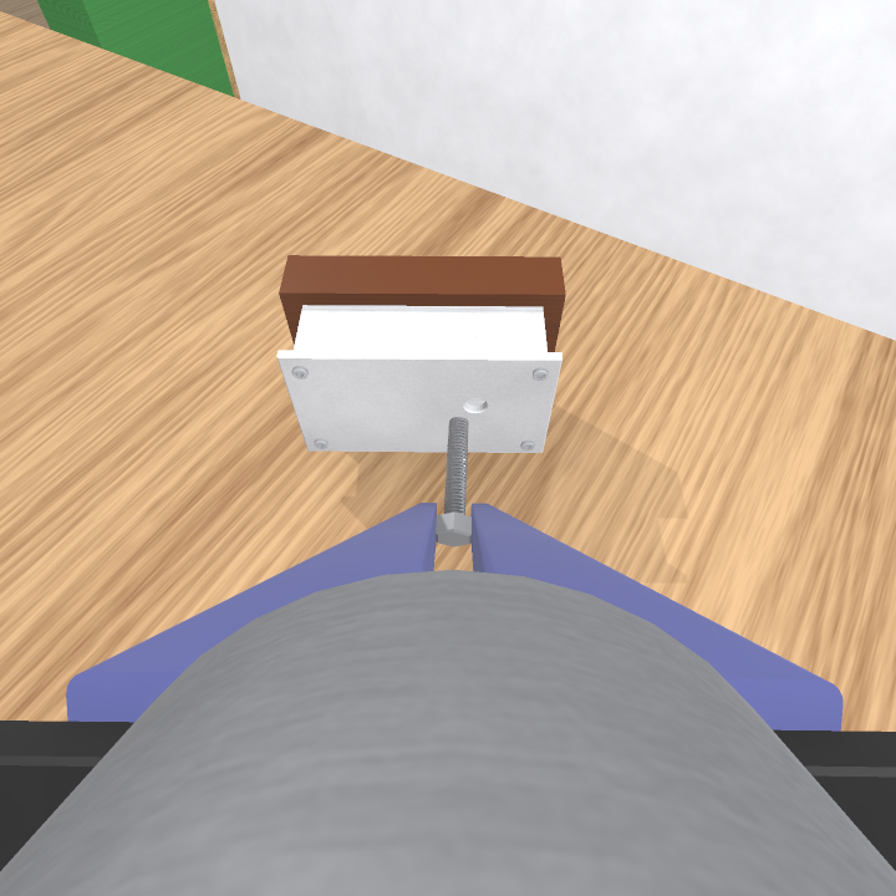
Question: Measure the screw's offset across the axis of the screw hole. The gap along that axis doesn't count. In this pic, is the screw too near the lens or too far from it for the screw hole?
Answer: Too far

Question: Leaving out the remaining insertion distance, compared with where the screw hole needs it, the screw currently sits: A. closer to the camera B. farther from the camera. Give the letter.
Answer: B

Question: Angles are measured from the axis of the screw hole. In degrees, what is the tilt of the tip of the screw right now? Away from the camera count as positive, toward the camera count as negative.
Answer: -2°

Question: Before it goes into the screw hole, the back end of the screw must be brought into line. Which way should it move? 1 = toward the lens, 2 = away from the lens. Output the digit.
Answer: 1

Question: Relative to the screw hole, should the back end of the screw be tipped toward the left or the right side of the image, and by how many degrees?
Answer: Toward the right side, 2 degrees

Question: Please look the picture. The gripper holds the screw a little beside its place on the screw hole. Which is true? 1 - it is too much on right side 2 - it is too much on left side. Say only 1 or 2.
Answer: 2
